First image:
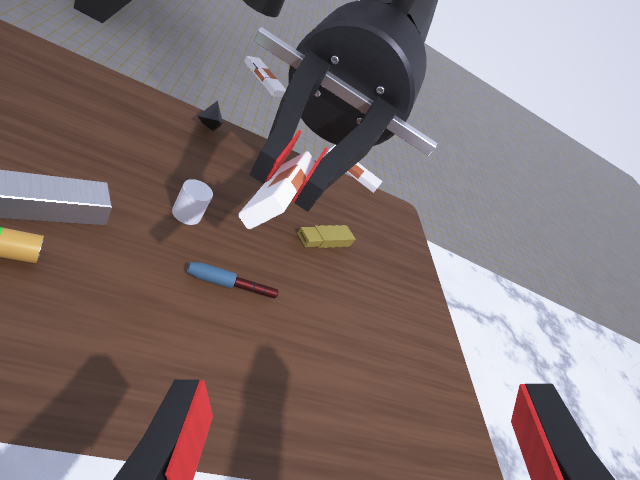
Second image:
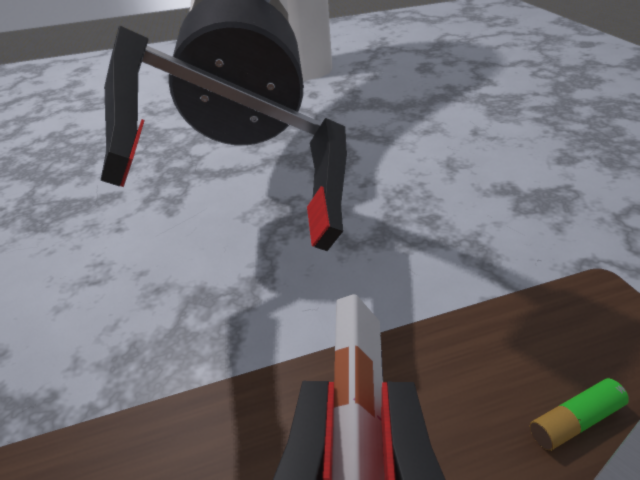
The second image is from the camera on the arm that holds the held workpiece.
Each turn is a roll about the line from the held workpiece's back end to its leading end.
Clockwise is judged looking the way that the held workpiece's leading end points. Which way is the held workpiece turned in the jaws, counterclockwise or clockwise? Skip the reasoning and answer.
Counterclockwise
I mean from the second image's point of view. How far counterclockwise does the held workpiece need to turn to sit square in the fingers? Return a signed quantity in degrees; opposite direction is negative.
-28
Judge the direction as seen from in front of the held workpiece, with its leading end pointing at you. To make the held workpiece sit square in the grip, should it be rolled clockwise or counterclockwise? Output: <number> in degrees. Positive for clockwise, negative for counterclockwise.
-28
